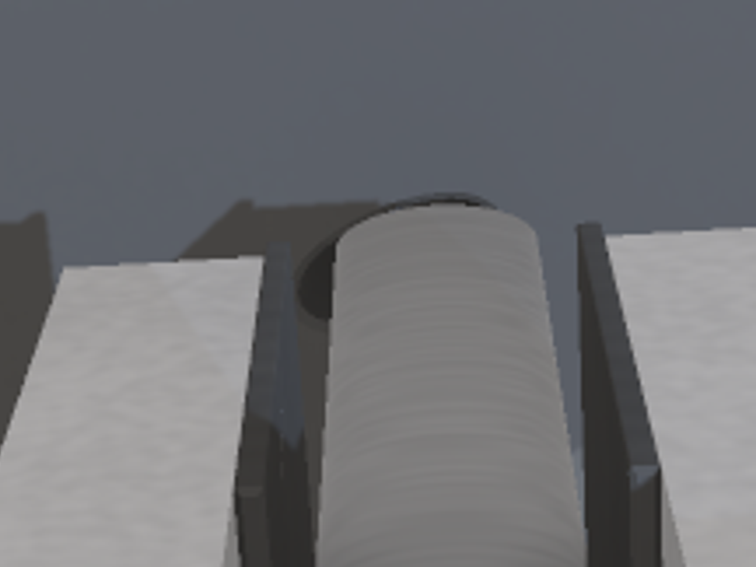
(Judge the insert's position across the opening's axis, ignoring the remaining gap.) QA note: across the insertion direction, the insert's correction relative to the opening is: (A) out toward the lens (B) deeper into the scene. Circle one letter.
B
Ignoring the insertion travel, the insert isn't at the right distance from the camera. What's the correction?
Move it farther from the camera.
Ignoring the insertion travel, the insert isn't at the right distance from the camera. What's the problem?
It's too close to the camera.
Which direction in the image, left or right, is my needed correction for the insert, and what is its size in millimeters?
Left, 2 mm
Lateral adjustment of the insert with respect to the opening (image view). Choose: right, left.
Left
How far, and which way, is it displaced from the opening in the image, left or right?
2 mm right
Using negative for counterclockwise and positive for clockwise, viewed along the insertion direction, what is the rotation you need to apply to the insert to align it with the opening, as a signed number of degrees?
-22°
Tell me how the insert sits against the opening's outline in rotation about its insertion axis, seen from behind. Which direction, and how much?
Clockwise, 22 degrees
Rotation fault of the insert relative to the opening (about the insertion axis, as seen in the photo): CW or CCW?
CW
